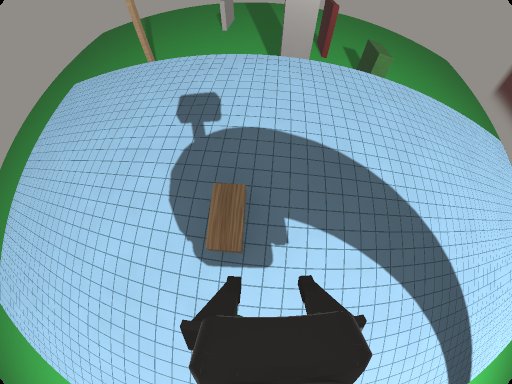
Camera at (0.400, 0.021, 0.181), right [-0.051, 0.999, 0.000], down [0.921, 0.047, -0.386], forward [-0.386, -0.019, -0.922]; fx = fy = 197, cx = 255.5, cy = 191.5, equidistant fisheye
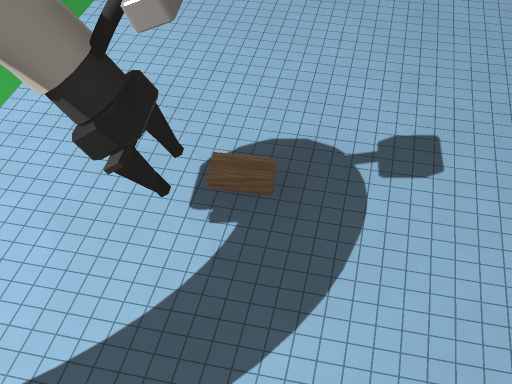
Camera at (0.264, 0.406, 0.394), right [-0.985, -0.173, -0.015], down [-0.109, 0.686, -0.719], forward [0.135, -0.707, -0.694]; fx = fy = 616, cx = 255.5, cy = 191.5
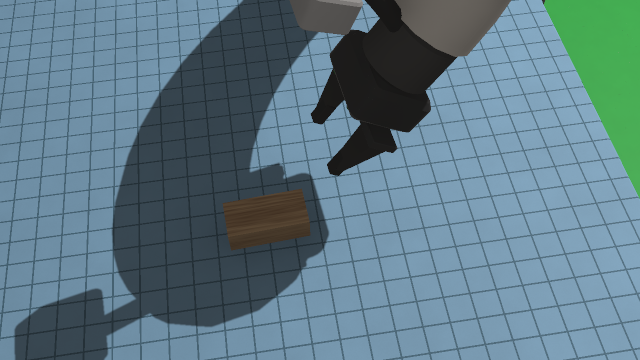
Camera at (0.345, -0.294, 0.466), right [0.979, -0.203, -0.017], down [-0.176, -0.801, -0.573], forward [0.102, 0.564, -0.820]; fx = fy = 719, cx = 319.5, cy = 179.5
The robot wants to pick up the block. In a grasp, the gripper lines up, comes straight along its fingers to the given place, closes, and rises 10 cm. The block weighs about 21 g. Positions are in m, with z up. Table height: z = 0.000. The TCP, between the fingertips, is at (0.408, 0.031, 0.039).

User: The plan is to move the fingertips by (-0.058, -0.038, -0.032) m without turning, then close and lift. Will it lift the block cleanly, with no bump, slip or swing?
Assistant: Yes
